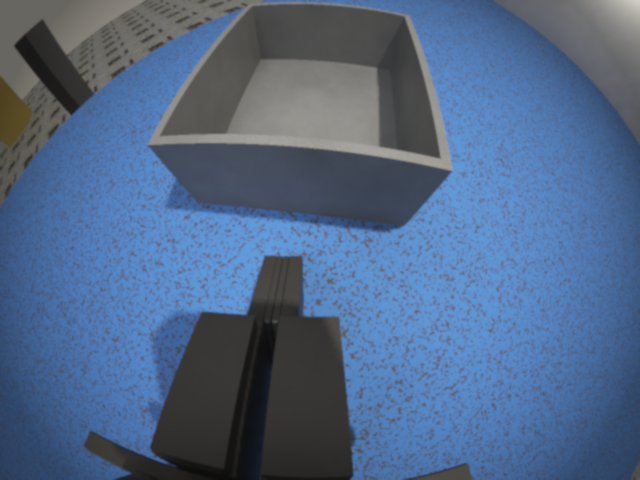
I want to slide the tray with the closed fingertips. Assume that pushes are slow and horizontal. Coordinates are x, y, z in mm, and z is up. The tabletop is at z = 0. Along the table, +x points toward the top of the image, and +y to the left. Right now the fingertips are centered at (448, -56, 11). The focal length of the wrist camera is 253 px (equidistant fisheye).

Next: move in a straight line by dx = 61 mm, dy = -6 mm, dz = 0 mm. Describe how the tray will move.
It slides along with almost no turn.

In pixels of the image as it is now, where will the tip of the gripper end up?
(303, 157)

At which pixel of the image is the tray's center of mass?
(313, 93)

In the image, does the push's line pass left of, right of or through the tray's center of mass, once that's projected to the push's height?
Through it
